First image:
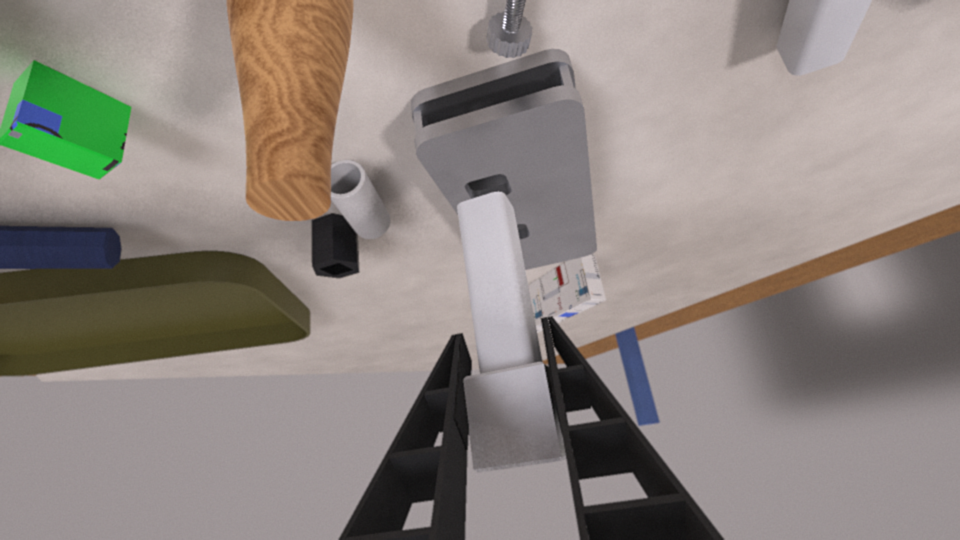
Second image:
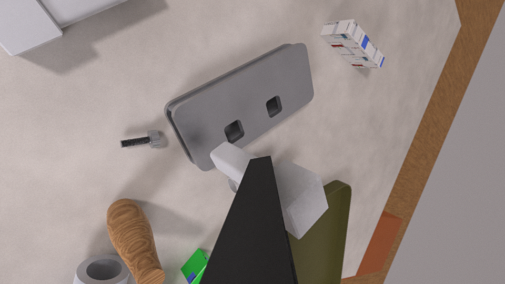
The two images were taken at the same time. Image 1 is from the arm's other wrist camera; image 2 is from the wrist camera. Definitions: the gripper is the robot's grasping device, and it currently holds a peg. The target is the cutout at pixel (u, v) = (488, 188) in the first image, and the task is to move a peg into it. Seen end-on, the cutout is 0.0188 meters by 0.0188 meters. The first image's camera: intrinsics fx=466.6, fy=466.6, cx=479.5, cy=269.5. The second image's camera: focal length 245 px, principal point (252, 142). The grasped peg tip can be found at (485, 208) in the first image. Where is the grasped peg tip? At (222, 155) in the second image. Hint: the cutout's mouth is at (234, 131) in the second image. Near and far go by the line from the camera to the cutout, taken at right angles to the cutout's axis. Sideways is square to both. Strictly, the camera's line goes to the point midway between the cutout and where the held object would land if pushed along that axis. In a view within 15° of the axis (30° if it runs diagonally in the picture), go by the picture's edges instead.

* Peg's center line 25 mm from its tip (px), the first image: (496, 270)
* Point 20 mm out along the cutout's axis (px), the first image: (495, 228)
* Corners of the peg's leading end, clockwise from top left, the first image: (453, 204), (502, 189), (515, 211), (471, 224)
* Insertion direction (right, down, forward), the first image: [-0.14, -0.92, 0.37]
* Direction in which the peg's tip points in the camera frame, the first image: [-0.14, -0.92, 0.37]
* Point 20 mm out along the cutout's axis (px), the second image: (247, 137)
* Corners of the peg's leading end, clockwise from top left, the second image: (208, 153), (227, 139), (235, 157), (218, 170)
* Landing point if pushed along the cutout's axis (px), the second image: (207, 146)
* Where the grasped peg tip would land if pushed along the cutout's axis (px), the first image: (476, 151)
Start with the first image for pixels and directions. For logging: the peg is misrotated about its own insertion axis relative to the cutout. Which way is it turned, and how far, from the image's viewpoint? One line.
counterclockwise 4 degrees
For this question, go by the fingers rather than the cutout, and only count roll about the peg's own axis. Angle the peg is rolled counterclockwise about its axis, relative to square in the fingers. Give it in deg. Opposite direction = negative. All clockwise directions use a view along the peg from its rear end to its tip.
8
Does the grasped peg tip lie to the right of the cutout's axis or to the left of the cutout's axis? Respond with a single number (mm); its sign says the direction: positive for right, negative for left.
-2.3
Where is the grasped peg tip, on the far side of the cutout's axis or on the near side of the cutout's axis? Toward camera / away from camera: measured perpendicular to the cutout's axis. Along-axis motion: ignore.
Near side
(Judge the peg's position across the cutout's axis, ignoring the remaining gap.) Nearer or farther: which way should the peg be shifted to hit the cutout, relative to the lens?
Farther
